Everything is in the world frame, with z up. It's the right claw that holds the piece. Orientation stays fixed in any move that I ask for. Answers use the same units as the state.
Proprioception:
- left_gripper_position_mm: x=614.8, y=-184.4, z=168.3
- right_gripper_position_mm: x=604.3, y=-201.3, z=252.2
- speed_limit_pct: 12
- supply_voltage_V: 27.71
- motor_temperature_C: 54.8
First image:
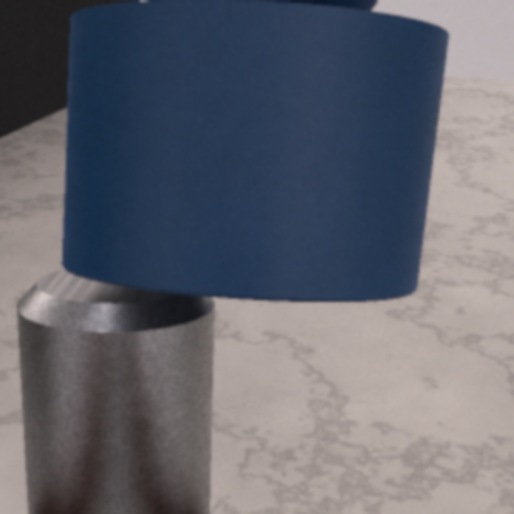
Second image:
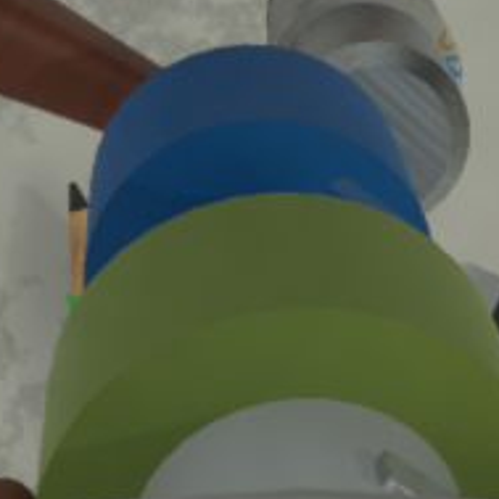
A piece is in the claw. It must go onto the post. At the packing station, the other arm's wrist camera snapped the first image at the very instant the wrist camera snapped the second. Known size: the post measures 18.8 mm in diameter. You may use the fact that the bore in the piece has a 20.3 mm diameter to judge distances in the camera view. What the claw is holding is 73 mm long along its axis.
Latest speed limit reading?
12%
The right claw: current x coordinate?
604.3
